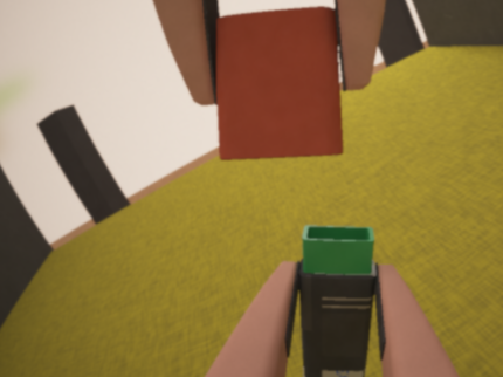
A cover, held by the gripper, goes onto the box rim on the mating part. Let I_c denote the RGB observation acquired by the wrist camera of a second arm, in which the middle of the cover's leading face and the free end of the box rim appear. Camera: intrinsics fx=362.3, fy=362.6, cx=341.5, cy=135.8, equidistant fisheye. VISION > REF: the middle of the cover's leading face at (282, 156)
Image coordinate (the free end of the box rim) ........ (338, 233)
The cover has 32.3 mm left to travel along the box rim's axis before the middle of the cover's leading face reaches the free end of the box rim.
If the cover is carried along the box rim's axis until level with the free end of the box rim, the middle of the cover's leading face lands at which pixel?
(287, 277)
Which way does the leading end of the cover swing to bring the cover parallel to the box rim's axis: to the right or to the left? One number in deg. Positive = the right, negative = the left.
-3.6
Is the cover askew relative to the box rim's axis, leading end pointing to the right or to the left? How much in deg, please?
right, 3.6°
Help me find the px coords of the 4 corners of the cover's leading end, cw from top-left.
(214, 160), (234, 157), (343, 151), (343, 155)
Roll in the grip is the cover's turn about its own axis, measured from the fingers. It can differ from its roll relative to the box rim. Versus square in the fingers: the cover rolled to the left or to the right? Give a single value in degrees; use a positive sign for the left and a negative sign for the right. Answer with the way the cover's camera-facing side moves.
-1.2
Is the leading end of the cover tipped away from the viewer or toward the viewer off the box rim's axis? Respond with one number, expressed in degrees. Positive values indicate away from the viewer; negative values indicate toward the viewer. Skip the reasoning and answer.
-15.4
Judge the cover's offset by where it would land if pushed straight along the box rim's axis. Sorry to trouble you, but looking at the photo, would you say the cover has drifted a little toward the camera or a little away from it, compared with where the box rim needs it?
toward
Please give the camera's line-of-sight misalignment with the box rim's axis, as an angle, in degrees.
59.4°
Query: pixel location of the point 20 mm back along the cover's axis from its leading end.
(278, 64)
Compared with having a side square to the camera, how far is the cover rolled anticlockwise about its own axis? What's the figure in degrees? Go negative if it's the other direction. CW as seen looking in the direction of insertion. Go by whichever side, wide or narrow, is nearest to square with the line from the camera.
-10.1
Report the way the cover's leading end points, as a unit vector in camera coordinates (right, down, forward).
[0.05, 1.00, 0.00]
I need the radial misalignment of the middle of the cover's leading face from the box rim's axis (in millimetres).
26.5 mm
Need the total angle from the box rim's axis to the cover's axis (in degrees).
15.8°
